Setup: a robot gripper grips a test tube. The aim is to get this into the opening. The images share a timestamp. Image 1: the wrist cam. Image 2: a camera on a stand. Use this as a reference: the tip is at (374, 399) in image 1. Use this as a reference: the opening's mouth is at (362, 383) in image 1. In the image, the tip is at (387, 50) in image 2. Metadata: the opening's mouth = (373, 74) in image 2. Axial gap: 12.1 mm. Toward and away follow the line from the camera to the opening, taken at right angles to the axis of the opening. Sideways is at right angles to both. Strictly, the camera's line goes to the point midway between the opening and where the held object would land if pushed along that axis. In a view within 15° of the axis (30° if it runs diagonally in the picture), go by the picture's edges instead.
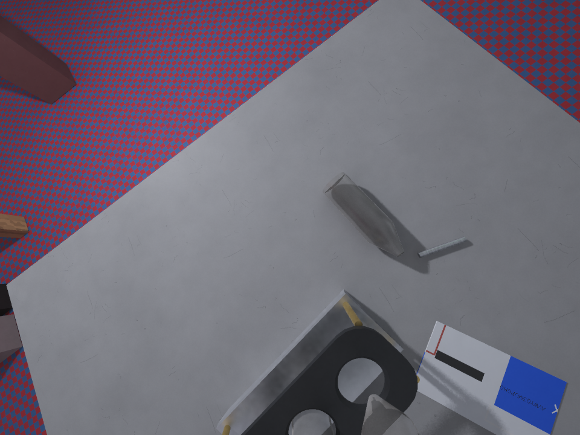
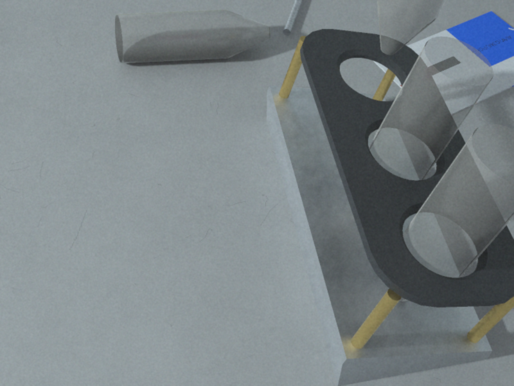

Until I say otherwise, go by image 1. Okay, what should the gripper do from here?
Swing the test tube's tail end 3 degrees further from the camera, pivoting on its tip. Move the test tube 2.4 mm to the left. Then push it straight in.

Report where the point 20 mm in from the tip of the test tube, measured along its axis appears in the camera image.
(387, 431)

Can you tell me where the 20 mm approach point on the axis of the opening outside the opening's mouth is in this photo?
(374, 411)

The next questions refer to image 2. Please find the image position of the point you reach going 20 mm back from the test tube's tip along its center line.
(405, 10)

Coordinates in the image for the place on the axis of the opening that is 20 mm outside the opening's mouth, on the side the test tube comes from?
(392, 37)

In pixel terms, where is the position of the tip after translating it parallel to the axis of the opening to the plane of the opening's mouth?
(376, 72)

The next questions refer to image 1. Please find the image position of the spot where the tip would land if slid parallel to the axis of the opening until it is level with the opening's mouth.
(366, 384)
